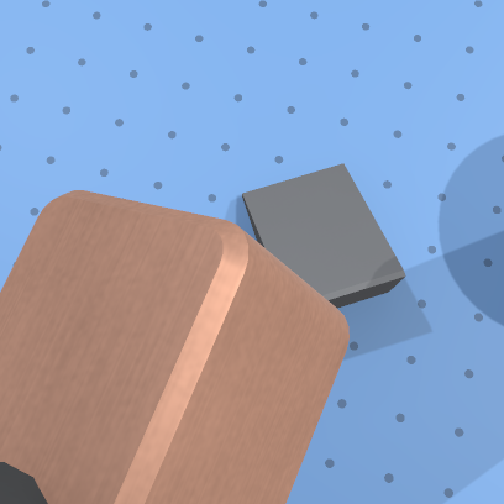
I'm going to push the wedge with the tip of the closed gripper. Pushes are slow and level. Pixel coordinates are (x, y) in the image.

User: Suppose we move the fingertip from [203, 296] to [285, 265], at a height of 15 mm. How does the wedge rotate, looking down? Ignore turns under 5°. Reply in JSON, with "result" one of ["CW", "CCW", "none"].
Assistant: {"result": "none"}

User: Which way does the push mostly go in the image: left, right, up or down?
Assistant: right
